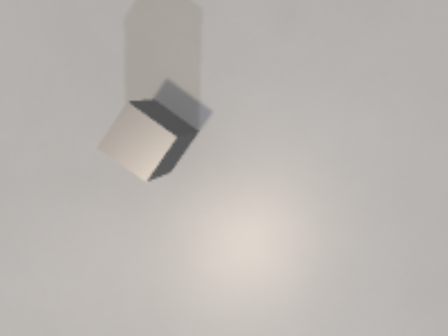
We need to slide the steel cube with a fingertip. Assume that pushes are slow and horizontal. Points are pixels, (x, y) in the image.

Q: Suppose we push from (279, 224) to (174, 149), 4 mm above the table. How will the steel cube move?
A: It slides along with almost no turn.
